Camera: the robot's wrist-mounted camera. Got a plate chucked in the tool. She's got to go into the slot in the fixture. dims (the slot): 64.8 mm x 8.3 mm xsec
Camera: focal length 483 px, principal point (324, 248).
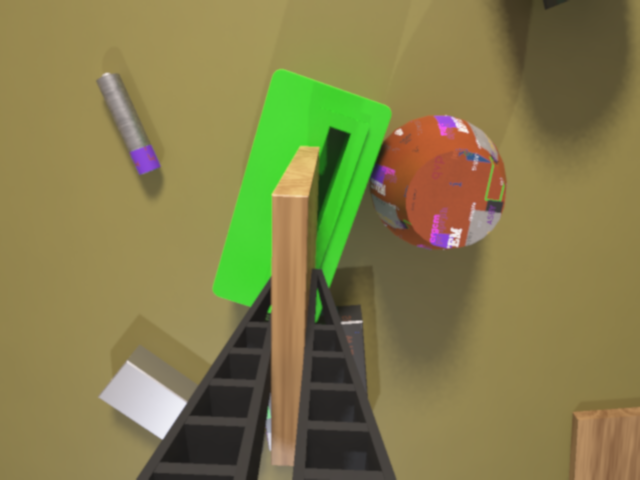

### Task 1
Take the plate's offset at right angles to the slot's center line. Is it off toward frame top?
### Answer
No
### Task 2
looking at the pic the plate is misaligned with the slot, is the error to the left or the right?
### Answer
to the left
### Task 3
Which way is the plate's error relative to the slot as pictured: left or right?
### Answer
Left
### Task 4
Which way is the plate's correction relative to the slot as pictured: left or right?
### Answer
Right
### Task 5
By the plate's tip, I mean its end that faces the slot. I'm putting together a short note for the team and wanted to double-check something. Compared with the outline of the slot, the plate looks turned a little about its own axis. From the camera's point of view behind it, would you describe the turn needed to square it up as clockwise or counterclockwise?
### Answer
Clockwise
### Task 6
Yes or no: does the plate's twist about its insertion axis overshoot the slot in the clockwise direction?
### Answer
No
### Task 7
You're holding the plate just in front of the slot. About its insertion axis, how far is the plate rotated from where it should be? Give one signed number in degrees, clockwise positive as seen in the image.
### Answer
-16°
